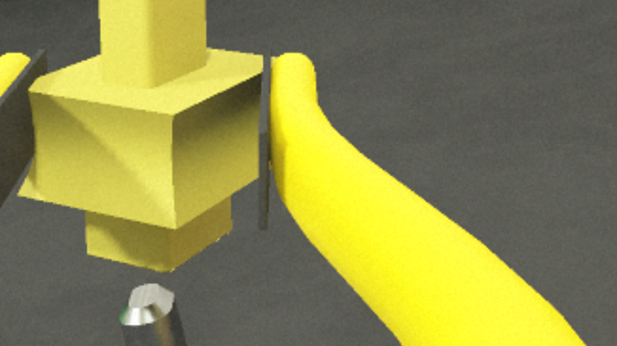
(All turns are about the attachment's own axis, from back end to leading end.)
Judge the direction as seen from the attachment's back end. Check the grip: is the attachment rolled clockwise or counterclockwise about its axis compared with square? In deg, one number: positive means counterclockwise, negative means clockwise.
-28

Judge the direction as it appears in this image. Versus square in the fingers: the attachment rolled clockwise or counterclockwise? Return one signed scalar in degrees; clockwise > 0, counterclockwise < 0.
+28
